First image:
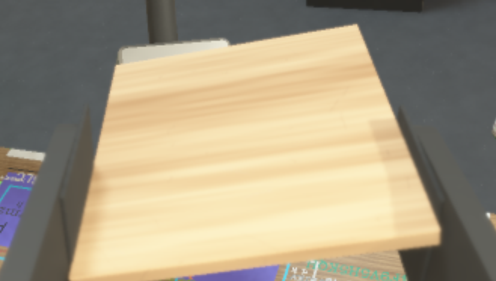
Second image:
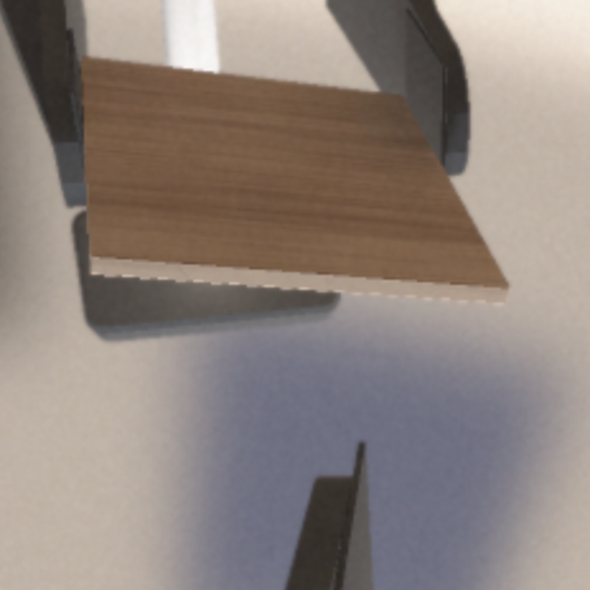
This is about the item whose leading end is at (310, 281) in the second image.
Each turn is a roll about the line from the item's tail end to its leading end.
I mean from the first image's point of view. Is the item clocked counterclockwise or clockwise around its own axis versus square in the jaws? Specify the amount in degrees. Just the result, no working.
11 degrees counterclockwise
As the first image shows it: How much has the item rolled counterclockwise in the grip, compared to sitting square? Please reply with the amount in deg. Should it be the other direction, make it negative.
+11
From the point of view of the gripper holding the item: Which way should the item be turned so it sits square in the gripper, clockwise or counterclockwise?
clockwise
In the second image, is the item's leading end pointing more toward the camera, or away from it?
toward
